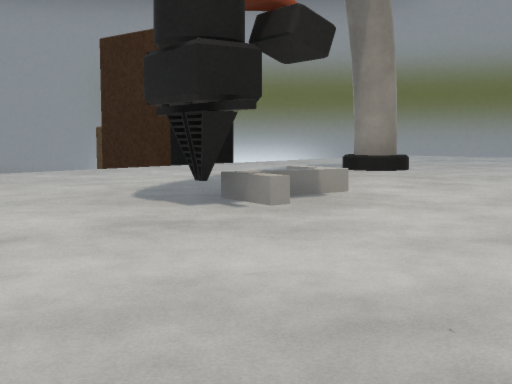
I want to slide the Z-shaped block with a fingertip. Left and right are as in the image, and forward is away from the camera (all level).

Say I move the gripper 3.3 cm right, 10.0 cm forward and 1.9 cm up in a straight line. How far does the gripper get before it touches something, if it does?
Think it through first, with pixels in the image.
Path of the gripper's tip: (201, 180) to (250, 150)
Height above the table: 1.4 cm to 3.3 cm
Nothing is in the way.
Answer: All the way
